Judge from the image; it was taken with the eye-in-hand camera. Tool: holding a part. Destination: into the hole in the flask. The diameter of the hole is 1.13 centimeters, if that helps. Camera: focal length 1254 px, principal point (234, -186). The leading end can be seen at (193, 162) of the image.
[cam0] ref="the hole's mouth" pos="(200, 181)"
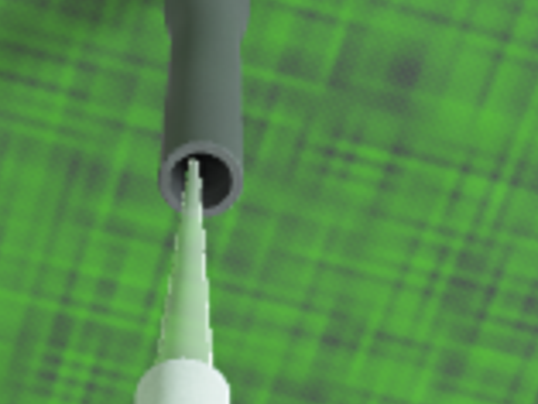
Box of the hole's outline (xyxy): [168, 152, 232, 209]
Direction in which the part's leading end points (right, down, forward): [0.00, -0.30, 0.95]
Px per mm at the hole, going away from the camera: 5.1
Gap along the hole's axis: 0.2 mm
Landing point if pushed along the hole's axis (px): (193, 162)
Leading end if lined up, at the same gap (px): (200, 181)
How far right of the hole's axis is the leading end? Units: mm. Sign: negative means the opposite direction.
-1.4
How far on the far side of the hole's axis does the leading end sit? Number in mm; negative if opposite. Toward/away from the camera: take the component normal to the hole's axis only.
-3.7
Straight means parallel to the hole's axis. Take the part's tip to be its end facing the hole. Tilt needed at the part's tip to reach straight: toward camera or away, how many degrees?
Away, 2°
